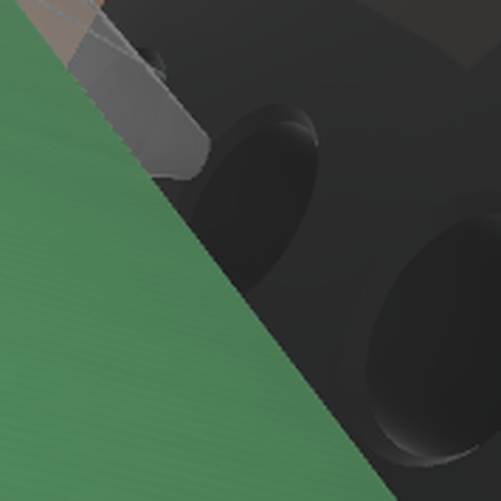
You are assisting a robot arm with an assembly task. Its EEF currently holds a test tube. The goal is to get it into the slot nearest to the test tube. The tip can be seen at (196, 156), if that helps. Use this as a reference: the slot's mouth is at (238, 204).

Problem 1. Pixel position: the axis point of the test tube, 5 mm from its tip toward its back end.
(134, 125)
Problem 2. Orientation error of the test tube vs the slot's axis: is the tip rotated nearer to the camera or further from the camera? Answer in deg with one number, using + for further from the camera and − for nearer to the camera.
-4
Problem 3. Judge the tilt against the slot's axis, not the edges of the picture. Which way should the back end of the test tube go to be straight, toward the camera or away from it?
Toward the camera, by 4°.
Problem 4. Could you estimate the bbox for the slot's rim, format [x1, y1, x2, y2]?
[173, 115, 308, 298]
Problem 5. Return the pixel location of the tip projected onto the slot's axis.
(196, 180)
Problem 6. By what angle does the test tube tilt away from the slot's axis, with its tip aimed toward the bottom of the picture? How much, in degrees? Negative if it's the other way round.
-4
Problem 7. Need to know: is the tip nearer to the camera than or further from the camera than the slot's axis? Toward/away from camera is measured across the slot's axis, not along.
further
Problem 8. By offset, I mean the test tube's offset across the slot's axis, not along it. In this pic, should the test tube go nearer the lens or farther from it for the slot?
Nearer
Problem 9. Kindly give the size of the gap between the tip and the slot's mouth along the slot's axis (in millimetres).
3.5 mm
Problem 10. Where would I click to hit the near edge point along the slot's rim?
(286, 234)
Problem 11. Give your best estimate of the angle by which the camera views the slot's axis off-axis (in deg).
61°
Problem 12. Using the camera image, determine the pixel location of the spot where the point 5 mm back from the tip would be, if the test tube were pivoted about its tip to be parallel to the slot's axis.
(138, 122)
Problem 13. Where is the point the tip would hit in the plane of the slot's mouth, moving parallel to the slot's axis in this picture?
(237, 181)
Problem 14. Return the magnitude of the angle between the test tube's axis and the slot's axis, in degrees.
6°
